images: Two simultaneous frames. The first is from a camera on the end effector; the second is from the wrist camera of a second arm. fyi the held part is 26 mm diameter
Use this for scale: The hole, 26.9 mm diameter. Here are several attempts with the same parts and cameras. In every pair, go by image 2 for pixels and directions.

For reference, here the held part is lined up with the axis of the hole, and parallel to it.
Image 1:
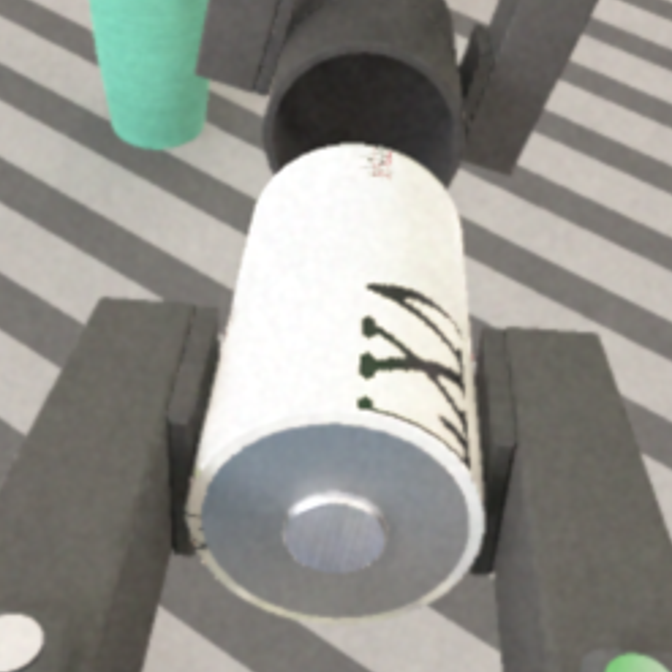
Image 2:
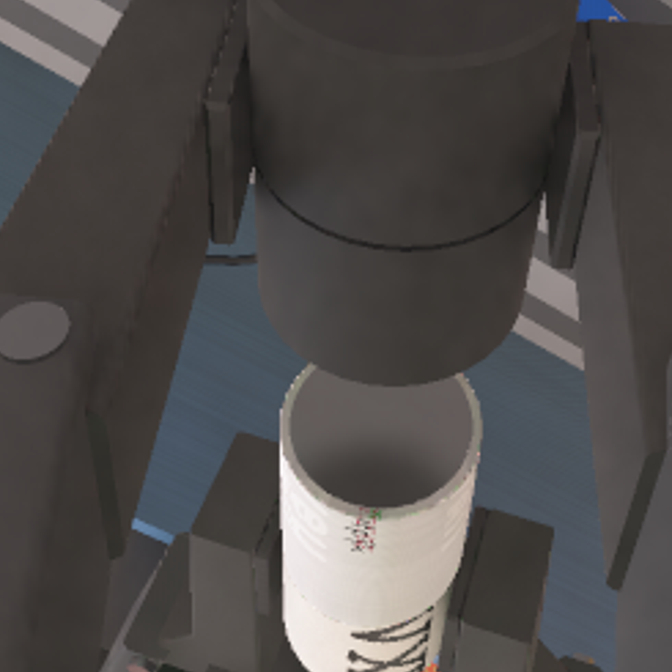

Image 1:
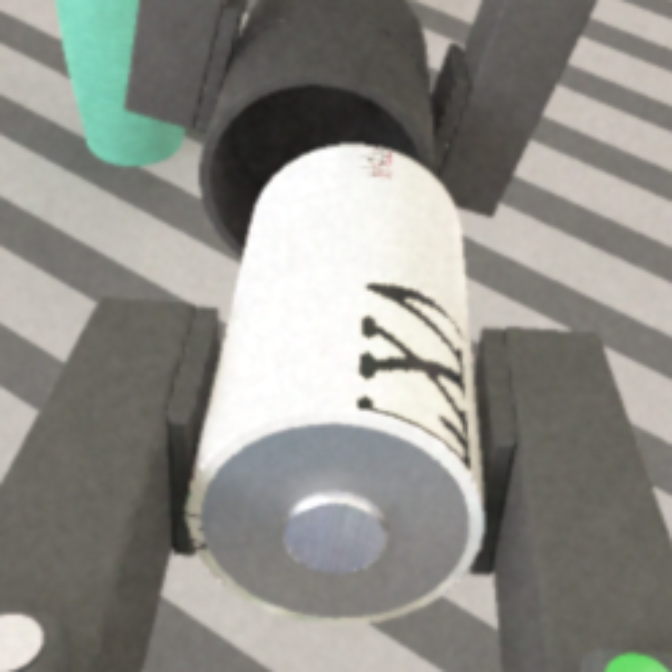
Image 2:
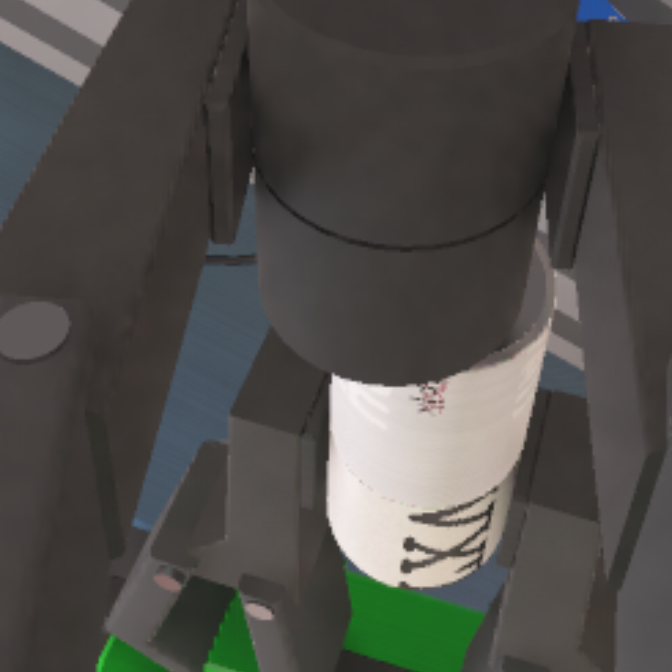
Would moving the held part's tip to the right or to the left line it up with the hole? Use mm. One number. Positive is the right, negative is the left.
-6.2
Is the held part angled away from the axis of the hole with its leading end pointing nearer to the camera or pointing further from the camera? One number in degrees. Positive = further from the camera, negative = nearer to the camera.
0
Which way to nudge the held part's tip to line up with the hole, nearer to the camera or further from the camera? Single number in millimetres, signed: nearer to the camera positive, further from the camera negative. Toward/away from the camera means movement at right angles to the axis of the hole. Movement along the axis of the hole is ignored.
3.8
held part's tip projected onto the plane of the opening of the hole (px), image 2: (449, 252)

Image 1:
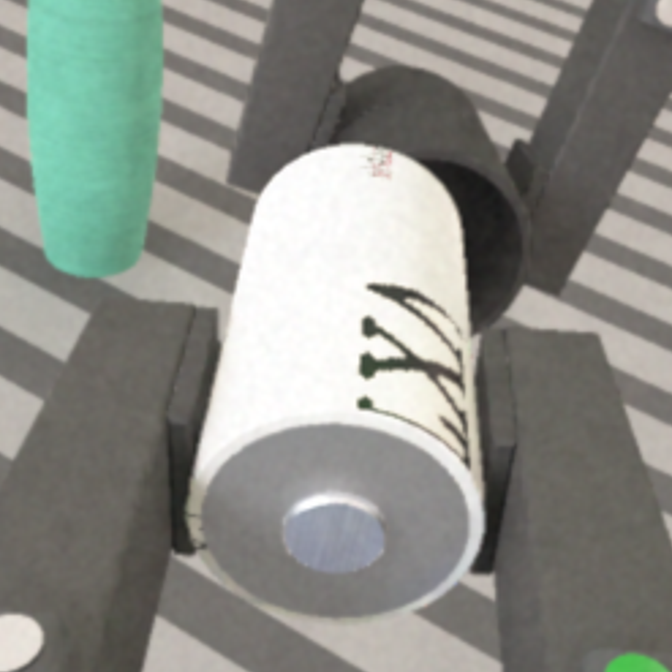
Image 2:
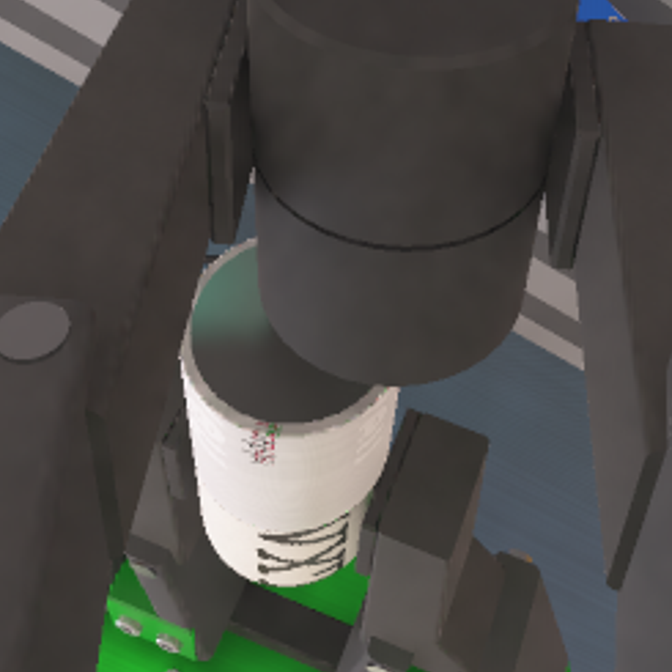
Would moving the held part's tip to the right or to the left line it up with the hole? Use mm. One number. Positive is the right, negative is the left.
10.9
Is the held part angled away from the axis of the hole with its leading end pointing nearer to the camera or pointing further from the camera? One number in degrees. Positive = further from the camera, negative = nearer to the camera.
-8
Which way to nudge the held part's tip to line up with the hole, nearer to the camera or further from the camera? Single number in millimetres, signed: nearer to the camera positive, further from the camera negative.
-1.2
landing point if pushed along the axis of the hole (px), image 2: (294, 280)
